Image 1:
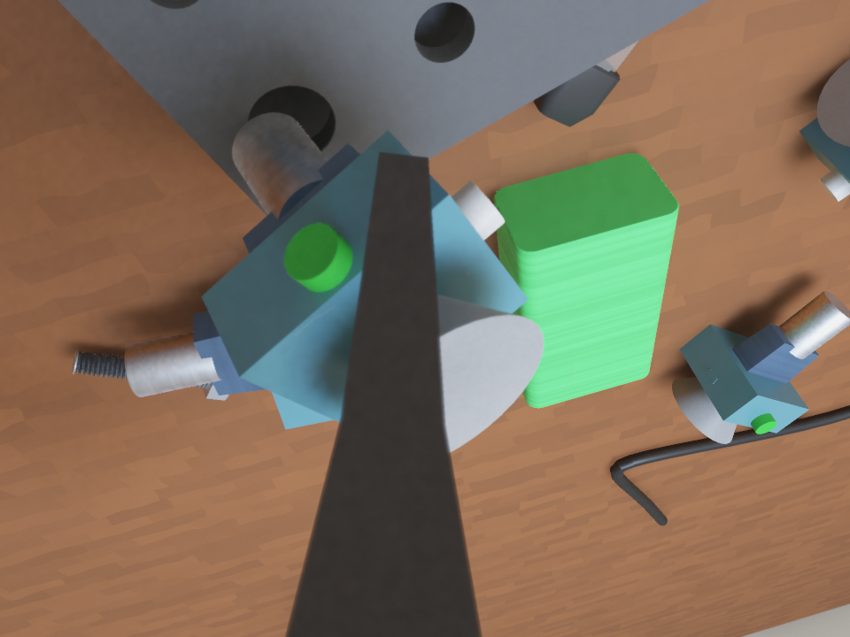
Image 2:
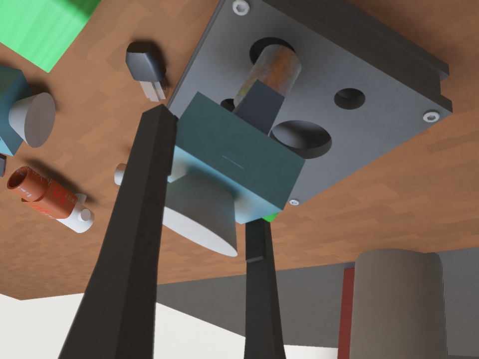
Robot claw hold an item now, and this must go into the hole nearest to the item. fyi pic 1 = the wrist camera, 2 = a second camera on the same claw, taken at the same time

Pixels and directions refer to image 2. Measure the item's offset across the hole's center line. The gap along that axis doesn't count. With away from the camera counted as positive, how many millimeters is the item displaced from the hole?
-4.4 mm
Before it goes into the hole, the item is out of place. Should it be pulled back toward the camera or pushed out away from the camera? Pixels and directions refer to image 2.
Pushed out
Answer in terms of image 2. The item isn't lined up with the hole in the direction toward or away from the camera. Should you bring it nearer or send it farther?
Farther
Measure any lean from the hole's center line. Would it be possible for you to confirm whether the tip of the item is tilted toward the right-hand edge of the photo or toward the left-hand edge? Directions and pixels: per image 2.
It is tilted toward the right-hand edge.
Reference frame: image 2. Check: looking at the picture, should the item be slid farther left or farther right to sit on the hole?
Farther left
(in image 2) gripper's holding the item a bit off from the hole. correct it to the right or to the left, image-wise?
to the left
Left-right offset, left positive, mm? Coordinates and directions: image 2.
-3.8 mm
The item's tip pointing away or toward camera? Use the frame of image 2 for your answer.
toward
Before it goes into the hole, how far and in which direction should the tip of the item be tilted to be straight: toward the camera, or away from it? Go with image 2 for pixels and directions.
10° away from the camera
